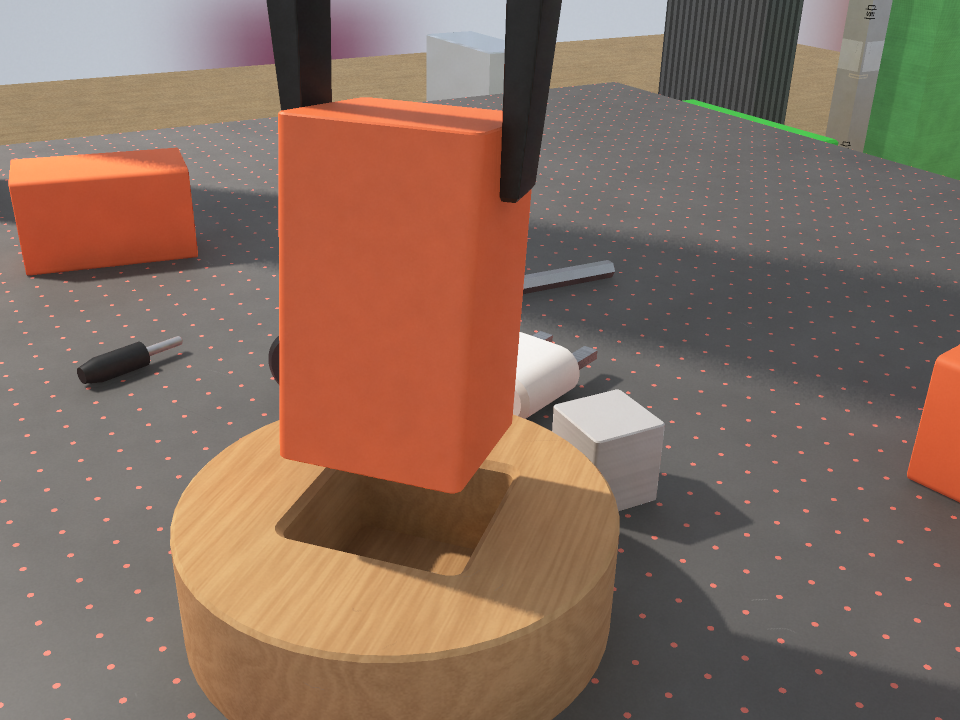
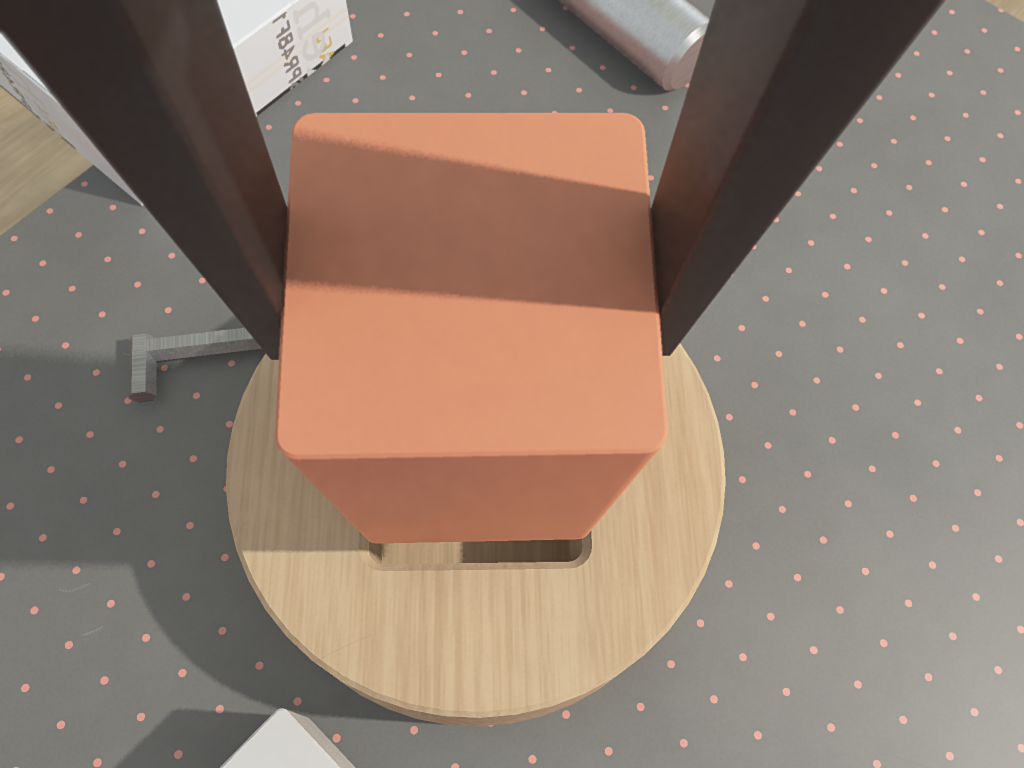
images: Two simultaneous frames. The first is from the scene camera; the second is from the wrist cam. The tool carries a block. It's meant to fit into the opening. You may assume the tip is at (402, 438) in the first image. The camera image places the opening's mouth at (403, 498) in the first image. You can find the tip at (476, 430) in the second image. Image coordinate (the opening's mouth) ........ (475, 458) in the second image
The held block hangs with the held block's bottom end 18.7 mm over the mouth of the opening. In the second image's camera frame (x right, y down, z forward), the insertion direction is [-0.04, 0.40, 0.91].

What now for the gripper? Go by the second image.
Swing the block's back end 6.9° away from the viewer, pivoting on its tip. Then guide it straight in.
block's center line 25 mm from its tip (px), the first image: (405, 348)
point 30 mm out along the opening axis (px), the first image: (401, 401)
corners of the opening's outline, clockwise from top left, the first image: (358, 438), (515, 469), (458, 572), (278, 531)
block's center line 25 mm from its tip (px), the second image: (475, 398)
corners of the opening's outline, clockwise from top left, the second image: (376, 365), (573, 364), (584, 559), (367, 562)
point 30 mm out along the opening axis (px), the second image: (475, 410)
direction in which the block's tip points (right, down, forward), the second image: [-0.04, 0.29, 0.96]
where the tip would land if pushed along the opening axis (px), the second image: (476, 459)
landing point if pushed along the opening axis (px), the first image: (403, 498)
